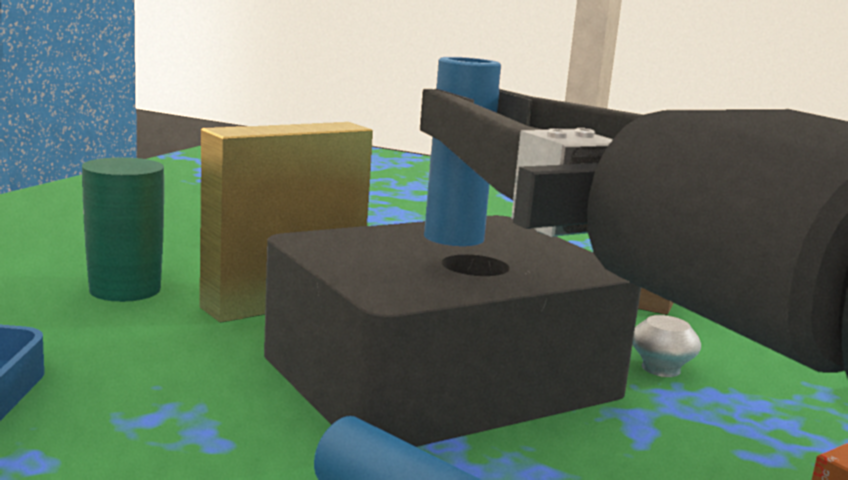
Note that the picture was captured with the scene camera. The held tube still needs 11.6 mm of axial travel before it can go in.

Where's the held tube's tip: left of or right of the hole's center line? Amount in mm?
left, 8.5 mm
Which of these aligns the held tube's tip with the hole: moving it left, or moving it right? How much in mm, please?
right, 8.5 mm
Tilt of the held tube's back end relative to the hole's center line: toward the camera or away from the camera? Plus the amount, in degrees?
0 degrees
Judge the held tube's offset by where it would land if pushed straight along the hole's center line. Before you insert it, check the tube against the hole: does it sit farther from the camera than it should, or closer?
Closer
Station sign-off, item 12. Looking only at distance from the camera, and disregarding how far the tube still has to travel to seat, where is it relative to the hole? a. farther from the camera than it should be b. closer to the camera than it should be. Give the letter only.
b
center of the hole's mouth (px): (475, 265)
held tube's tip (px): (454, 237)
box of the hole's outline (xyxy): [441, 254, 510, 276]
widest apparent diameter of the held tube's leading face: 60 px
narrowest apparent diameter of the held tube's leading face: 17 px
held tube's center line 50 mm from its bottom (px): (467, 94)
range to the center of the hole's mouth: 33.8 cm
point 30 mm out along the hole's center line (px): (483, 183)
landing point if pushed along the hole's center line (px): (451, 268)
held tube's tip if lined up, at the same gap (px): (478, 234)
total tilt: 0 degrees
